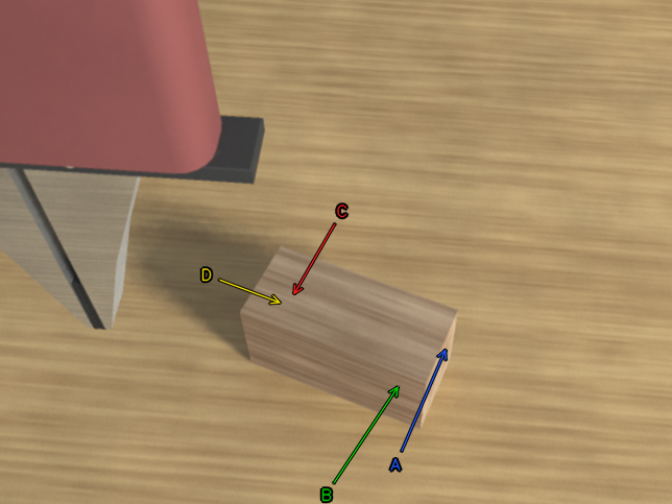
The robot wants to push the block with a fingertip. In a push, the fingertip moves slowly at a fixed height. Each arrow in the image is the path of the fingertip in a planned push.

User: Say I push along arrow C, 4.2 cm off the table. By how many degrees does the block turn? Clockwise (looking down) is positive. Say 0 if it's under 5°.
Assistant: -27
